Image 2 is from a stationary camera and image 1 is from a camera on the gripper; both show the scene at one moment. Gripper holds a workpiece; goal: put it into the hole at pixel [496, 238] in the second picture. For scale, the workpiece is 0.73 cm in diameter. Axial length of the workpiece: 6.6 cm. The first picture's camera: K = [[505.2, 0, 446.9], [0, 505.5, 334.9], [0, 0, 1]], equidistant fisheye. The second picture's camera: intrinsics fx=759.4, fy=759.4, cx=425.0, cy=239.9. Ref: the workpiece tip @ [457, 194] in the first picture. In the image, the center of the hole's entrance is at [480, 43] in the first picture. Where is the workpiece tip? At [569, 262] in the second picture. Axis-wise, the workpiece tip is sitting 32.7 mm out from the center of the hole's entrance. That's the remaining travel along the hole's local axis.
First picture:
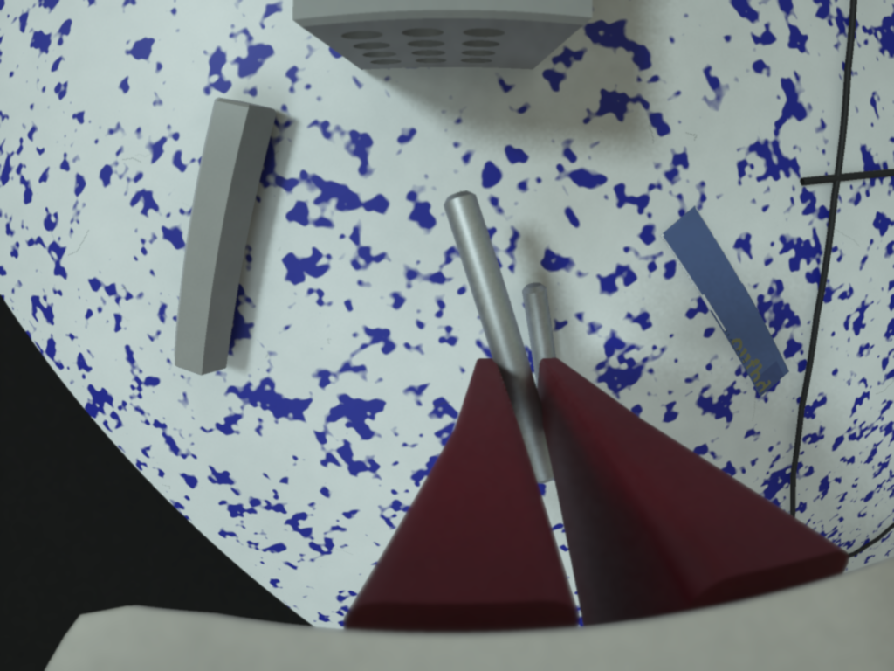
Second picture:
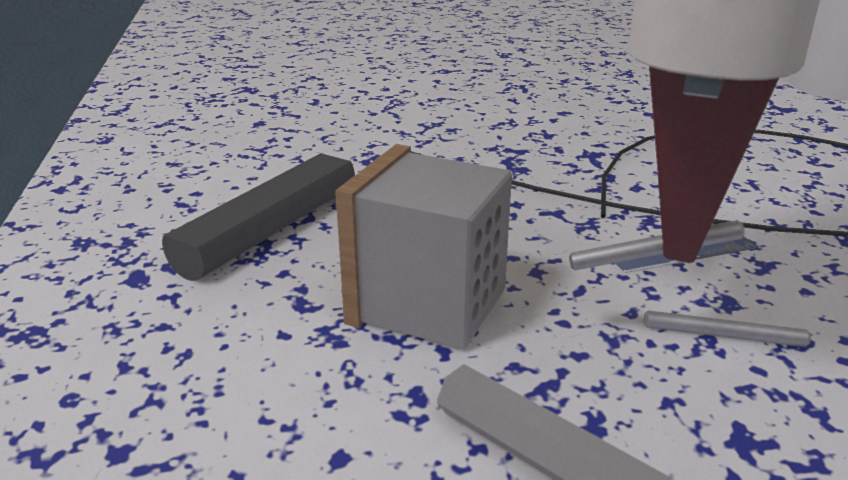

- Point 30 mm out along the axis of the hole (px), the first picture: [480, 182]
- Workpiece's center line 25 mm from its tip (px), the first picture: [493, 305]
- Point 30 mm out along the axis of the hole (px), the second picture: [566, 253]
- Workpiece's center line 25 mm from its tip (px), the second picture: [633, 249]
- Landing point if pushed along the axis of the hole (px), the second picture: [492, 245]
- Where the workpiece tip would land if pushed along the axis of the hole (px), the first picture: [458, 44]

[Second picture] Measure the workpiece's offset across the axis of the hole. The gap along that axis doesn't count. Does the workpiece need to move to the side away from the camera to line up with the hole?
Yes

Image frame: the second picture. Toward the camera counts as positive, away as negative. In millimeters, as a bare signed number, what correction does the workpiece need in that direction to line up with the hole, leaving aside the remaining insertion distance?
-3.5

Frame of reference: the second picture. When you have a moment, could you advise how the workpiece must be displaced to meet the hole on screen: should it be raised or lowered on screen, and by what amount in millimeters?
Raised, 3.3 mm

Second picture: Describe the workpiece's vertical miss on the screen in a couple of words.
Too far down

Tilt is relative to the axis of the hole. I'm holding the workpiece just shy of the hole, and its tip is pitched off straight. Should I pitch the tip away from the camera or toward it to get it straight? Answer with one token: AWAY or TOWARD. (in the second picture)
AWAY

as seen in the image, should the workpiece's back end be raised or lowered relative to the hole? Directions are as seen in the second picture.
it should be lowered.

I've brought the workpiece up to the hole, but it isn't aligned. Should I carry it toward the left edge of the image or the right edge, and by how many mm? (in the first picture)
The right edge, 4.7 mm

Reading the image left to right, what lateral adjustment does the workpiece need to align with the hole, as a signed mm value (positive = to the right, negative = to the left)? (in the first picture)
+4.7 mm
